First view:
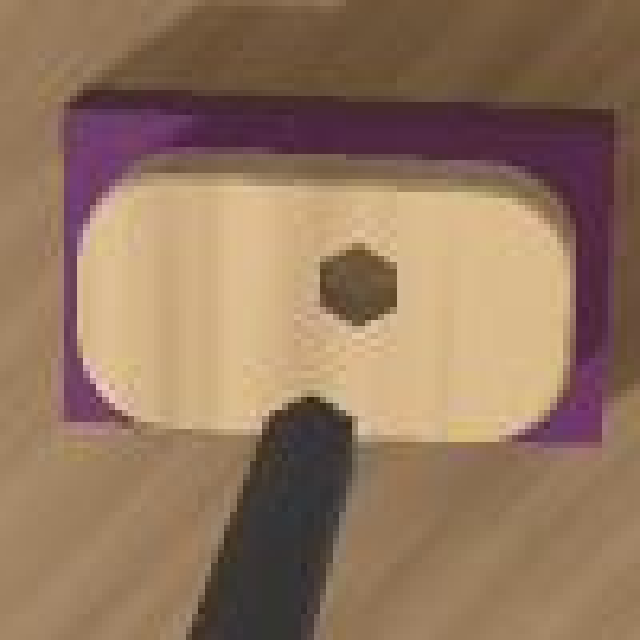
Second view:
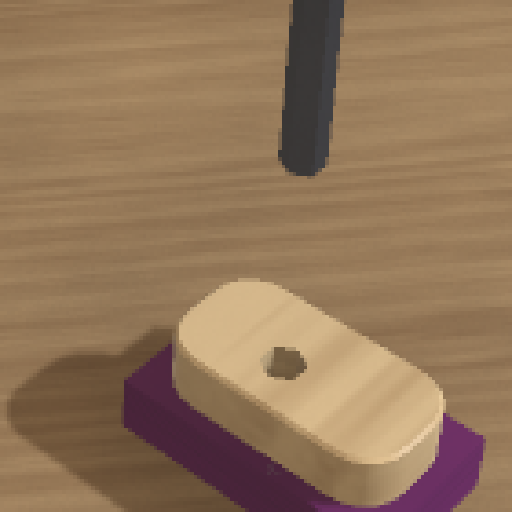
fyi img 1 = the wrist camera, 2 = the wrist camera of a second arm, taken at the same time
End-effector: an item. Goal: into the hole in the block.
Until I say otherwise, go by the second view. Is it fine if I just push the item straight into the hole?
Yes. It's lined up and straight, so push it straight in.
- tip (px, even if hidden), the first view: [311, 438]
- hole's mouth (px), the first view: [357, 285]
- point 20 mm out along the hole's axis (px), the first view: [336, 354]
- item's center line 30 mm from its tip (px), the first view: [261, 607]
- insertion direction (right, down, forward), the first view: [0.03, -0.27, 0.96]
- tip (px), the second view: [302, 163]
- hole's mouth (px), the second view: [283, 363]
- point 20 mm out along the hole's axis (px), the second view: [292, 267]
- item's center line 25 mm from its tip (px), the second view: [316, 21]
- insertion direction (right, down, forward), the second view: [-0.01, 0.83, 0.56]
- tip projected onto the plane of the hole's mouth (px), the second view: [283, 363]
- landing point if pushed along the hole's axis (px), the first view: [357, 285]

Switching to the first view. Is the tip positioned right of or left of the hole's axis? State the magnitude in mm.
0.0 mm
